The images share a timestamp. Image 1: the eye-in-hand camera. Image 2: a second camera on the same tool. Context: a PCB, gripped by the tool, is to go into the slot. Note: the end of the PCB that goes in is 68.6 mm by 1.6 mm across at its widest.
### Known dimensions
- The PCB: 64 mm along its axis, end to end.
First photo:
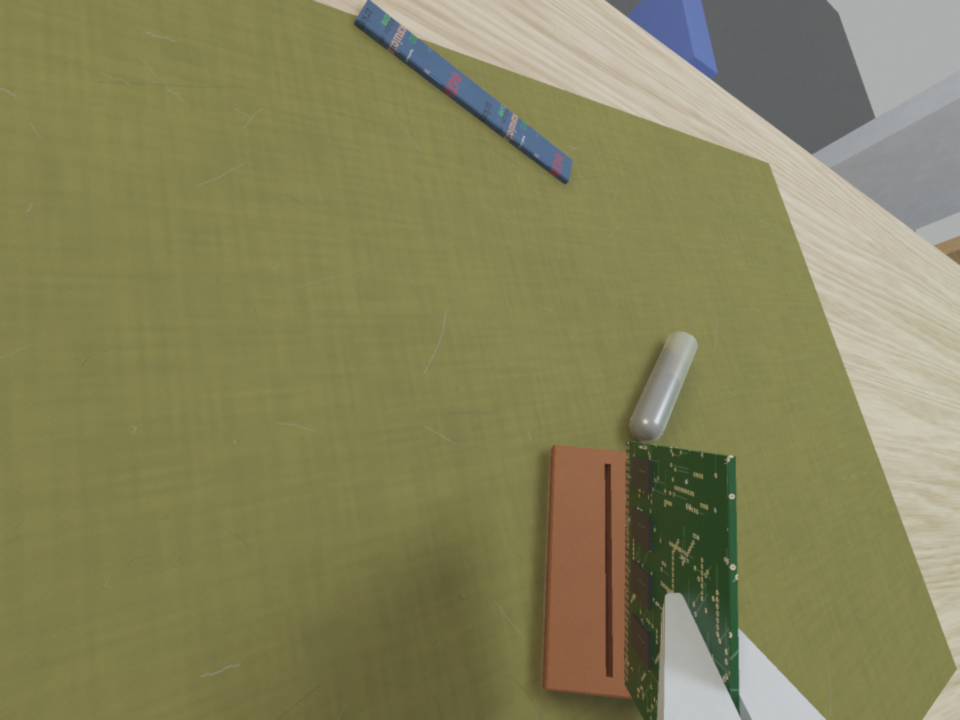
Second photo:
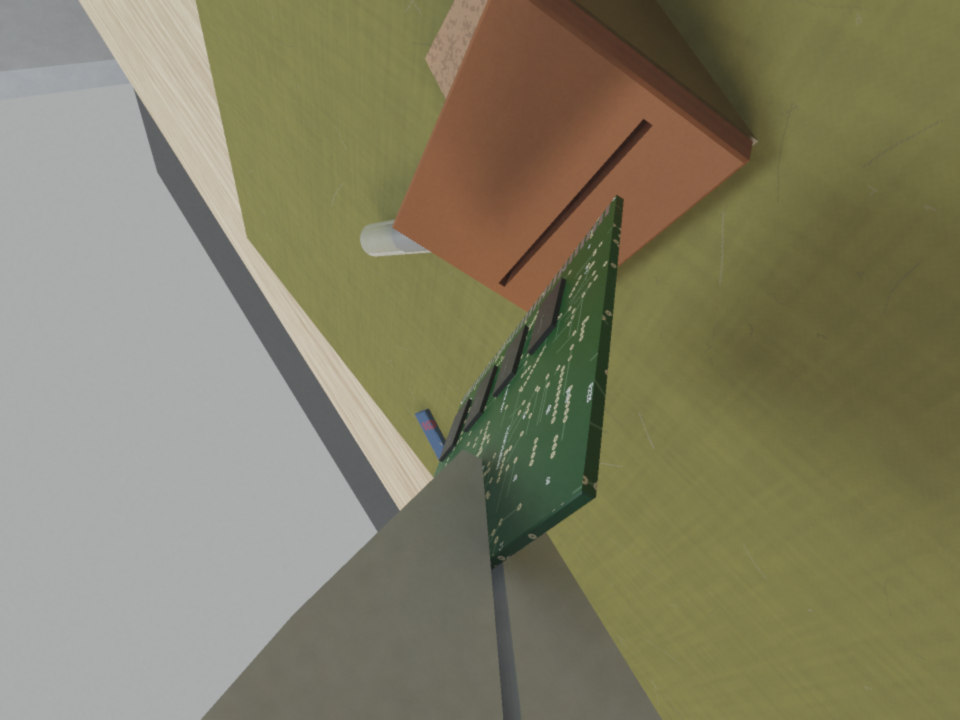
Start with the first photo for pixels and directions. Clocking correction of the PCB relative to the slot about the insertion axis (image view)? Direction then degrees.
CW 3.2 deg

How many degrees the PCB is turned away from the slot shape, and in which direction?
3.2° counterclockwise

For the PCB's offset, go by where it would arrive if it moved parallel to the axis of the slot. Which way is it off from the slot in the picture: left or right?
Left

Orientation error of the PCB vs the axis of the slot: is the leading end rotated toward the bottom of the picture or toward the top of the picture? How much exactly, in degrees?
up, 17.1 degrees

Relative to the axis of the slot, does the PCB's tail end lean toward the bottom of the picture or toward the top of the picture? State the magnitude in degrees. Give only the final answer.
down, 17.1 degrees
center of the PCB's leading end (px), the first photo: (627, 558)
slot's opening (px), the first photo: (608, 562)
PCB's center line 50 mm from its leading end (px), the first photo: (699, 627)
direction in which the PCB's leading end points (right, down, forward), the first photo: [0.00, 0.11, 0.99]
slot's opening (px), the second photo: (558, 222)
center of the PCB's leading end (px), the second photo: (527, 317)
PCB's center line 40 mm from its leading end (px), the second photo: (486, 457)
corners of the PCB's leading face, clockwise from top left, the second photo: (612, 199), (619, 204), (470, 397), (464, 394)
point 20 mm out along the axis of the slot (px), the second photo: (533, 278)
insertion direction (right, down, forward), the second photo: [0.37, -0.79, 0.48]
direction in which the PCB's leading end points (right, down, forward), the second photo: [0.24, -0.66, 0.71]
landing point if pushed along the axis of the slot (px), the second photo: (566, 226)
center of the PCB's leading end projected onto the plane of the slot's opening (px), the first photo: (601, 562)
